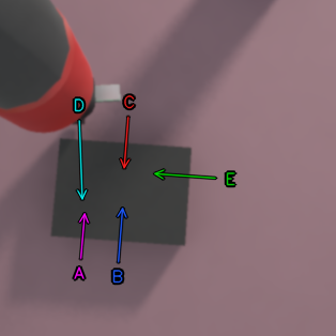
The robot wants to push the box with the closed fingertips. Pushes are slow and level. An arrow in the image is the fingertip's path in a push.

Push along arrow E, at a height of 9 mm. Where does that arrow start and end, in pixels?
From (215, 178) to (155, 173)

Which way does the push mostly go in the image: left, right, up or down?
left

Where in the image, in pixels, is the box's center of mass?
(123, 191)

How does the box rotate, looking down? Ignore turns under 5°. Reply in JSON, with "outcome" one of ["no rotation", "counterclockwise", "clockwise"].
{"outcome": "counterclockwise"}
